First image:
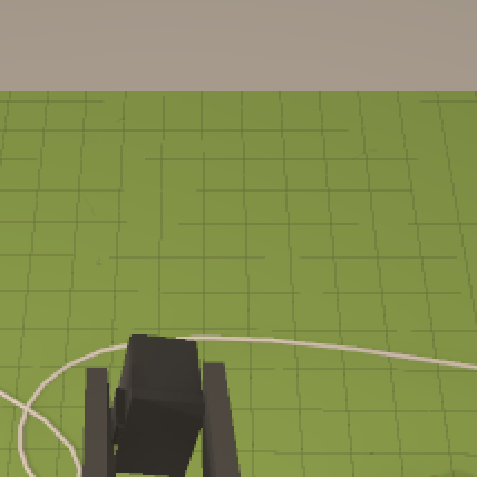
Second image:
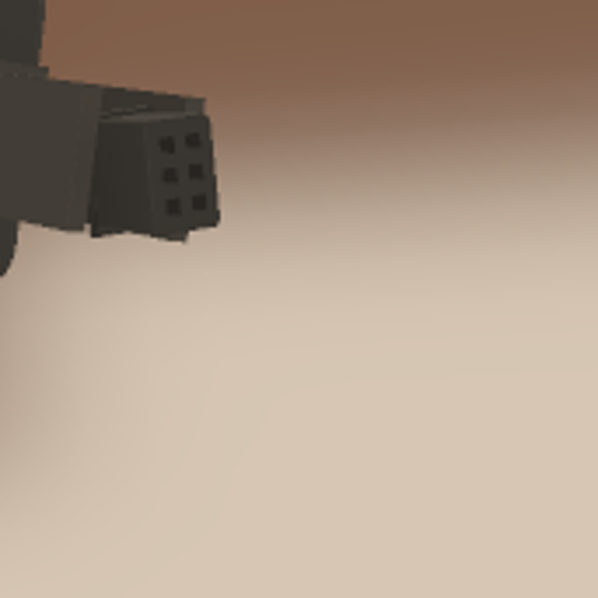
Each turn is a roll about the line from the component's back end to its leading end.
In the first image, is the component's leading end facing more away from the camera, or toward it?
away
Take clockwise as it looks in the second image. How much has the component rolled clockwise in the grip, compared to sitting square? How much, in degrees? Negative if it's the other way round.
-12
